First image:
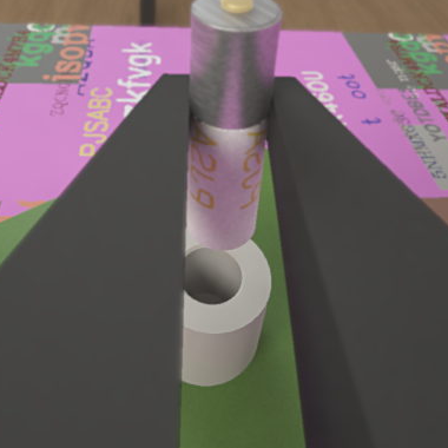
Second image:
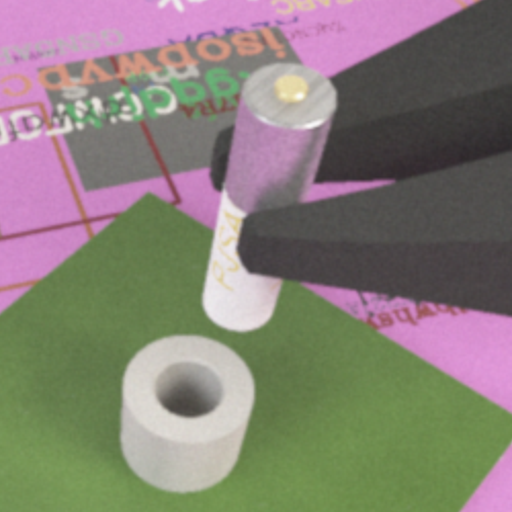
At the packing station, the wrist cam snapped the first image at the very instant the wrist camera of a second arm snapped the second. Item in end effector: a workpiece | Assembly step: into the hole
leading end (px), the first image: x=220, y=222
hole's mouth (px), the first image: x=210, y=272
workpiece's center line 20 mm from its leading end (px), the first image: x=226, y=150
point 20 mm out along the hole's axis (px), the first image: x=217, y=218
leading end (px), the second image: x=238, y=303
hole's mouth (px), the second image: x=188, y=387
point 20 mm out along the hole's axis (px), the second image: x=197, y=332
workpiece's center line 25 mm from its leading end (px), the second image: x=260, y=214
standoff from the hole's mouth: 28 mm
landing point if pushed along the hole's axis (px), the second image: x=220, y=382
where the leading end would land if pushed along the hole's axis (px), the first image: x=209, y=301
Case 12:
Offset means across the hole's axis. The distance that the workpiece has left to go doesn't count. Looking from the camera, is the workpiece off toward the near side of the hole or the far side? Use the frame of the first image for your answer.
Near side
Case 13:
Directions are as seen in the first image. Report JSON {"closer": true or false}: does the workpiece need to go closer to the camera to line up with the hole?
{"closer": false}
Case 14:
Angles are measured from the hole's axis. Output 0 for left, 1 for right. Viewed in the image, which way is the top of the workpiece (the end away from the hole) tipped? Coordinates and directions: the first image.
0
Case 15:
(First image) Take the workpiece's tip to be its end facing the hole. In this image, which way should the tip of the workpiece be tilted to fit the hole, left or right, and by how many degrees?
Left, 2 degrees
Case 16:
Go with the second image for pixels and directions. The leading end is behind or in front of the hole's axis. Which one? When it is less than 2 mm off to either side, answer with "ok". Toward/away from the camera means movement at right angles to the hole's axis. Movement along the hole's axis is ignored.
behind
